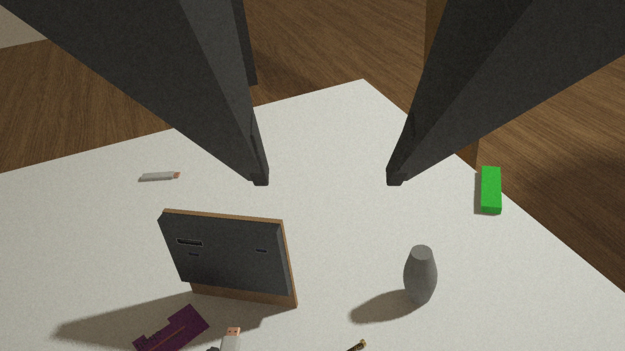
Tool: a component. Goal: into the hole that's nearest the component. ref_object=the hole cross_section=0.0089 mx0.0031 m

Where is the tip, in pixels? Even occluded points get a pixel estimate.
(233, 328)
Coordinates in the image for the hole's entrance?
(261, 250)
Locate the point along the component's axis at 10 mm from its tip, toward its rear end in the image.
(231, 342)
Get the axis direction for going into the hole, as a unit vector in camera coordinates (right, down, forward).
[0.24, -0.59, 0.77]
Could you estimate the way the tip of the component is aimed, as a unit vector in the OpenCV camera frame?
[0.04, -0.60, 0.80]
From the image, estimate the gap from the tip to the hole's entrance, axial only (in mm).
64
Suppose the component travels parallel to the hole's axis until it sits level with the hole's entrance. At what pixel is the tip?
(266, 254)
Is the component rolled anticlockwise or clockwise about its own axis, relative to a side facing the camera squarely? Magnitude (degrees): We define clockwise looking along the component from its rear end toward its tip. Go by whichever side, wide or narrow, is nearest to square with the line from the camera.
Unclear from this view: somewhere between 2 degrees clockwise and 30 degrees anticlockwise. I'd look again from closer, or from another side.
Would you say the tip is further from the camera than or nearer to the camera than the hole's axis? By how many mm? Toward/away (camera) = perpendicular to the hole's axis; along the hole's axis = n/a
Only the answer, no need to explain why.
1 mm further
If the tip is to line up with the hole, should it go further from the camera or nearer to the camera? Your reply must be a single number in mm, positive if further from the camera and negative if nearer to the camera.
-1
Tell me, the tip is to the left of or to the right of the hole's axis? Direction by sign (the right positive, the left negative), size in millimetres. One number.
5
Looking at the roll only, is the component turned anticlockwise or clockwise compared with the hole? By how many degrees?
Can't tell exactly from this view: somewhere between 13 degrees clockwise and 19 degrees anticlockwise. I'd look again from closer, or from another side.
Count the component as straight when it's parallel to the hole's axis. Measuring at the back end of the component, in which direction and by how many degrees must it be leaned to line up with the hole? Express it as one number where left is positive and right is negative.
+11°
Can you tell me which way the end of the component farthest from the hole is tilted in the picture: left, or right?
Right
